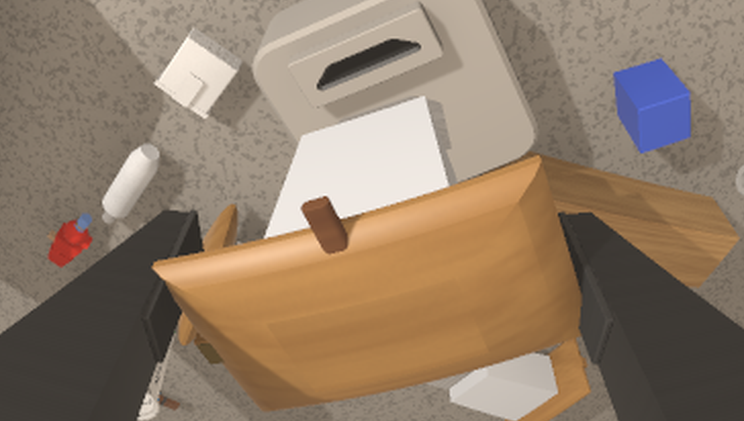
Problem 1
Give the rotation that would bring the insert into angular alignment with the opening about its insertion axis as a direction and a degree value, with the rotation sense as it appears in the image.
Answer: anticlockwise 6 deg
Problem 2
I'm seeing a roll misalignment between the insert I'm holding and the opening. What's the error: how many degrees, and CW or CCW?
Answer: 6° CW
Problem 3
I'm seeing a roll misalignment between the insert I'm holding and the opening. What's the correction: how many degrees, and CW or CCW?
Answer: 6° CCW
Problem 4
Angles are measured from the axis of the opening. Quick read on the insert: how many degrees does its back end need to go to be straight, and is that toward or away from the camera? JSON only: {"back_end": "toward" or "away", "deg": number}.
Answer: {"back_end": "away", "deg": 6}
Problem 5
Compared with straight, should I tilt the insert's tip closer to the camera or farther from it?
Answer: Closer to the camera.
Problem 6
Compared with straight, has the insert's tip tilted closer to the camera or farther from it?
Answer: Farther from the camera.
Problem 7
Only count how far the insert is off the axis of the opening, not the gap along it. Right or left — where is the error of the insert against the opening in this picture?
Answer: Right
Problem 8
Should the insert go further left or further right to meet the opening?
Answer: left
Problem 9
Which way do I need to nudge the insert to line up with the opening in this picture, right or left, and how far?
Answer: Left, 5 mm
